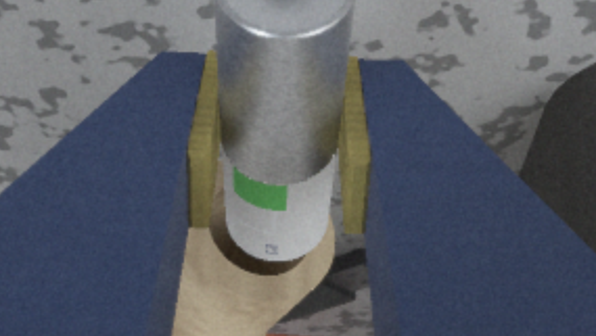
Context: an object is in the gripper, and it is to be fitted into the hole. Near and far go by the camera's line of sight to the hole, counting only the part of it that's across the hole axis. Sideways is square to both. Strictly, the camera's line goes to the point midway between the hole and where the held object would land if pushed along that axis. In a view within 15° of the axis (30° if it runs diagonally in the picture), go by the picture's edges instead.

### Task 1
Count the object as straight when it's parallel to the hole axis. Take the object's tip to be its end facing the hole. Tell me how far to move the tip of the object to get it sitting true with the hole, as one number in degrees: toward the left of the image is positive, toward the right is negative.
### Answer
17°
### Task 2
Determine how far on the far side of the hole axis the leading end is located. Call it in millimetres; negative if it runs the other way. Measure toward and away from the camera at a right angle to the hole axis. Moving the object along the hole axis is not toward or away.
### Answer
-1.8
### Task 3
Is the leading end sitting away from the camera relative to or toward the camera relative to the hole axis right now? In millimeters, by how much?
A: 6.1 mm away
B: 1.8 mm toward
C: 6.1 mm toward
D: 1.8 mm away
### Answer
B
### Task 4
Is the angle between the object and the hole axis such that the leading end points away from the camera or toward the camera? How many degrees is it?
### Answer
away, 11°
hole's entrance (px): [259, 226]
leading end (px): [277, 217]
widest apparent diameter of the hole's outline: 108 px
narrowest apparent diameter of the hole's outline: 89 px
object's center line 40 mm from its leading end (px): [282, 42]
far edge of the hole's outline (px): [287, 193]
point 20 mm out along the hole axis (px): [312, 163]
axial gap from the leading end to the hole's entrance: 7.4 mm
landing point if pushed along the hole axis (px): [258, 238]
